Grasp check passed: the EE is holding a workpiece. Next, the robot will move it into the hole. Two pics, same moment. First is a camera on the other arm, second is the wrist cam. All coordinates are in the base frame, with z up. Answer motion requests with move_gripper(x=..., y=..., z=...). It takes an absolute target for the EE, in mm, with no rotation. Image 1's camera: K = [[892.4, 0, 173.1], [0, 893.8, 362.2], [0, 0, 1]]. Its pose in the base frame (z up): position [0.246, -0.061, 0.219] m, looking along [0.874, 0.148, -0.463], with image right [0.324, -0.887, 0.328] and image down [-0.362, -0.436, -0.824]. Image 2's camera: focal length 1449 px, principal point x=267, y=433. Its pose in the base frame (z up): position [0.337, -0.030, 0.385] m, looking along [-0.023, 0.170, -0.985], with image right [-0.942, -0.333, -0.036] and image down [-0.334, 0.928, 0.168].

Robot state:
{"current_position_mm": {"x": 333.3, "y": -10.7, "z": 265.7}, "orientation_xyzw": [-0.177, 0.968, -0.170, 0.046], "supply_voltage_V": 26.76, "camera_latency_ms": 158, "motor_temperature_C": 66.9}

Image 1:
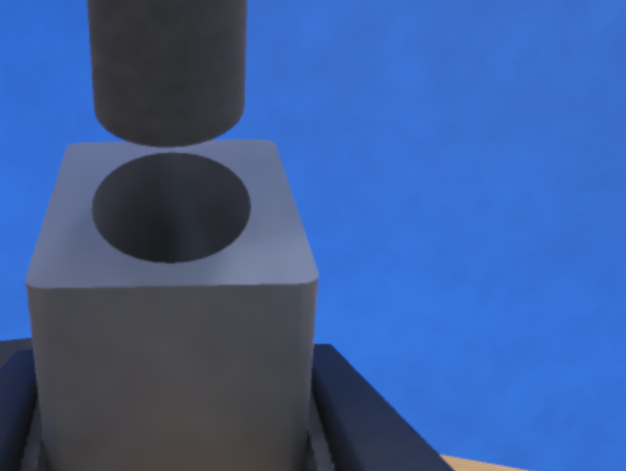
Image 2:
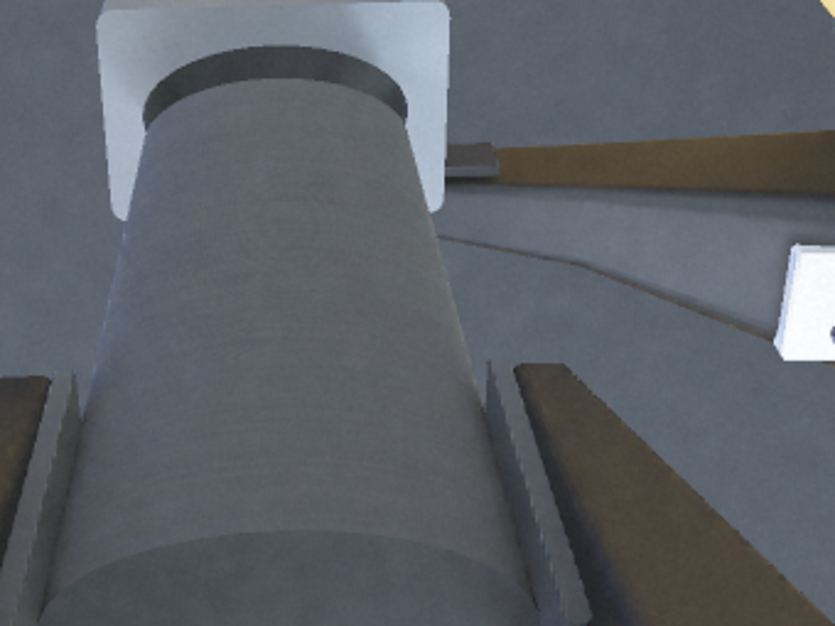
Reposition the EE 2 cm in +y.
move_gripper(x=333.3, y=9.3, z=265.7)

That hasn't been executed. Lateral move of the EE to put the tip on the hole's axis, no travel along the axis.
move_gripper(x=333.3, y=-10.7, z=265.7)
